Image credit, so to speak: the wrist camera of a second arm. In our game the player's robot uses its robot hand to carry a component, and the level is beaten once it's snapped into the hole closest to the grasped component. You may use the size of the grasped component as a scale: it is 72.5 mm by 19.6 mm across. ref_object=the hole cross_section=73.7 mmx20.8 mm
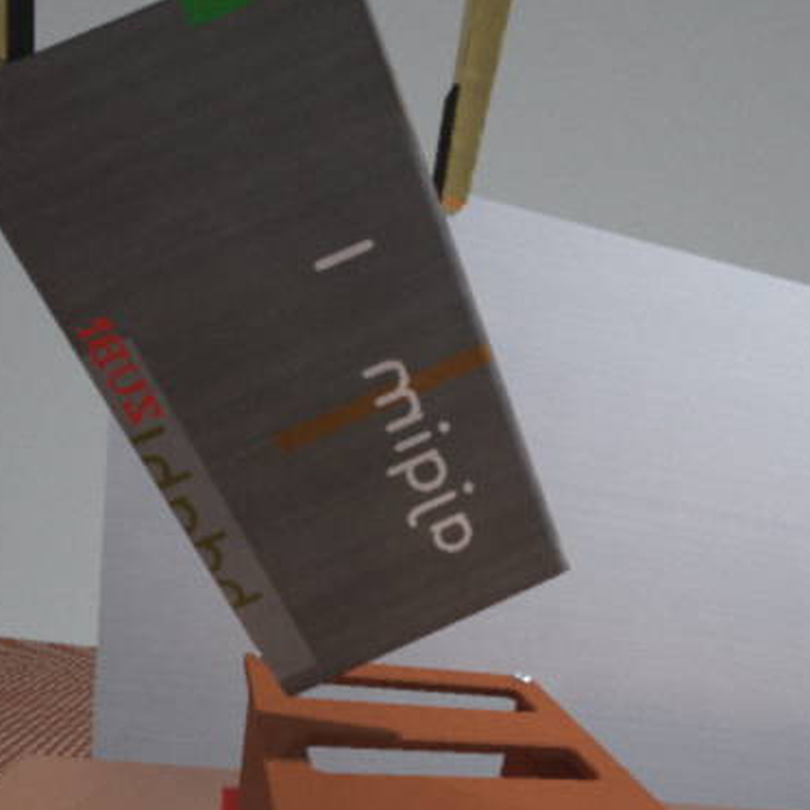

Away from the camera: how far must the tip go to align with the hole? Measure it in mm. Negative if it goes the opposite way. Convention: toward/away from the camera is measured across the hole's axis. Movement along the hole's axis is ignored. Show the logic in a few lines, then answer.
Tip at [423, 621], hole at [457, 756]
Gap along the axis ≈ 31.6 mm
Pushed straight in, it lands at [402, 740]
Its miss has a component of 6.2 px farther from the camera
Scale that way ≈ 1.57 px/mm
Offset = 6.2 / 1.57 = 3.9 mm
So: -3.9

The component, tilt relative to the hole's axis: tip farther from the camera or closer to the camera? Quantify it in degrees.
farther, 13°

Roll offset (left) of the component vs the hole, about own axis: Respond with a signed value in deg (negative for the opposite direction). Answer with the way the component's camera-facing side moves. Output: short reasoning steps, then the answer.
Across its tip, its midline runs from [287, 683] to [558, 559]
Matched to the hole, that would run from [288, 690] to [552, 555]
So it's rolled about 7° left
So: 7

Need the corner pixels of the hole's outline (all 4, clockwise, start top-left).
[303, 732], [570, 745], [603, 779], [314, 770]

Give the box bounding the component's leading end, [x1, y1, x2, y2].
[287, 549, 569, 699]

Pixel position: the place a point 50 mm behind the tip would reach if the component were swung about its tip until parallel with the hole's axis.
[462, 404]
